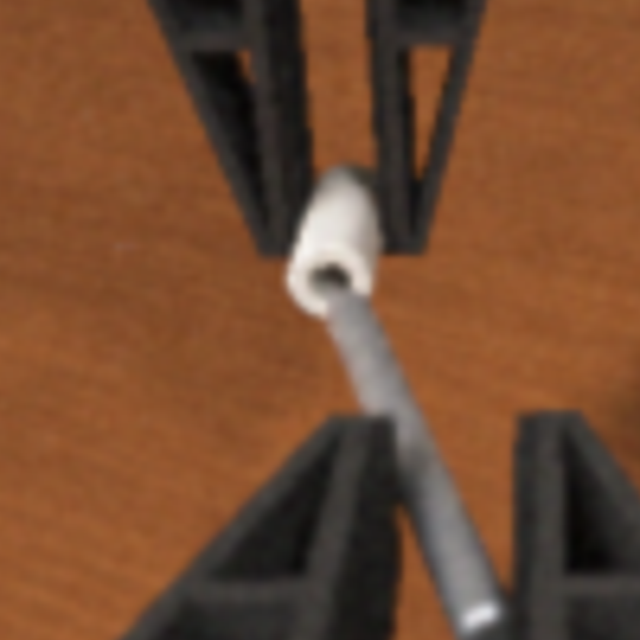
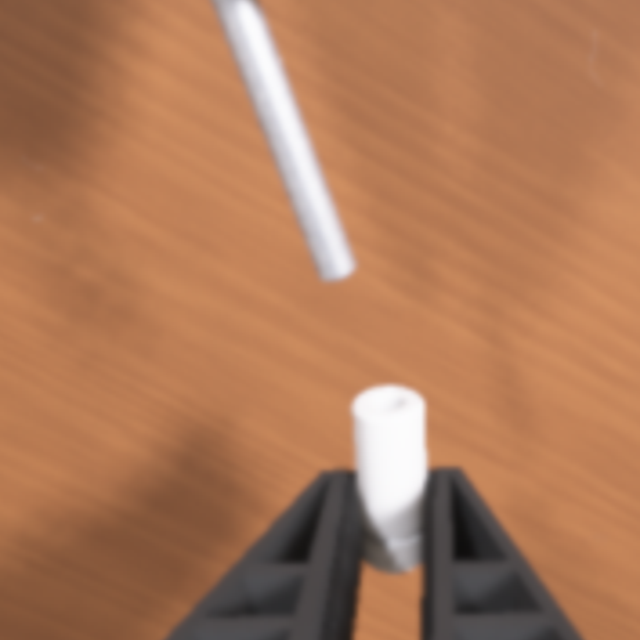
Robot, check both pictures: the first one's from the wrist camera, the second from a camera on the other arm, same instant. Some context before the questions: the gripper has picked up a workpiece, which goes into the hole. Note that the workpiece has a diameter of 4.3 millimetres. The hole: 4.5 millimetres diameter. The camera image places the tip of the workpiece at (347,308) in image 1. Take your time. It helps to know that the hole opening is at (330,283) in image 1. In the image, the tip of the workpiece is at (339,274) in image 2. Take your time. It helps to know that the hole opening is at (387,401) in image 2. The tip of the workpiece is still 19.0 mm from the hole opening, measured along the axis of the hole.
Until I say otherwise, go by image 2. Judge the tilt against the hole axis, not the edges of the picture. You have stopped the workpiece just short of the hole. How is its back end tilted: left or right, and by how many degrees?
Left, 16°
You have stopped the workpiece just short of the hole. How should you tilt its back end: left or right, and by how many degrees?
Right, 16°
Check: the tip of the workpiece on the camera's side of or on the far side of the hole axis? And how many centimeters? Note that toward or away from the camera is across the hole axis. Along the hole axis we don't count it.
0.6 cm to the camera's side
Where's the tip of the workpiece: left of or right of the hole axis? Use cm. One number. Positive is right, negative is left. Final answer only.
-0.5
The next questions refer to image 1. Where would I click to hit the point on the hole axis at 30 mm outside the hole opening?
(291,435)
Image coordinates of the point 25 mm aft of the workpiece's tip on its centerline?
(404,439)
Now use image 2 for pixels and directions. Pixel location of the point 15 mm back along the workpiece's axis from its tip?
(288,141)
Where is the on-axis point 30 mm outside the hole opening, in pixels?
(376,157)
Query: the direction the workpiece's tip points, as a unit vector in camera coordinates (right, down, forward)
[0.30, 0.85, 0.44]
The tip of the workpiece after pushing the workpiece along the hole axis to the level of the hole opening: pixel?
(349,429)
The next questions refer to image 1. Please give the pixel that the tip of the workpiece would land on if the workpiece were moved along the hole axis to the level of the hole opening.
(366,223)
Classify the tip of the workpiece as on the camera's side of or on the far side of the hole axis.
camera's side
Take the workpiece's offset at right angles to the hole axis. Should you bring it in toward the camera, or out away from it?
Out away from it
